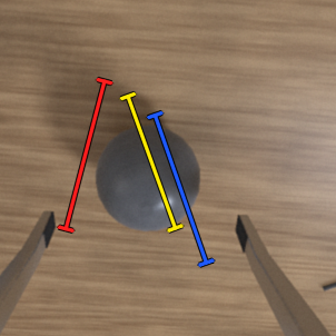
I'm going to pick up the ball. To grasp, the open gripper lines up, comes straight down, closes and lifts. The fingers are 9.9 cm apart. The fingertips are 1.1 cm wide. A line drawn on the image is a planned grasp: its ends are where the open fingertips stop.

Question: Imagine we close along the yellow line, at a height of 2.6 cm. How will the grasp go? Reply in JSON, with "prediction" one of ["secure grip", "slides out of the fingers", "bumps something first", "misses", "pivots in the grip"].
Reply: {"prediction": "secure grip"}
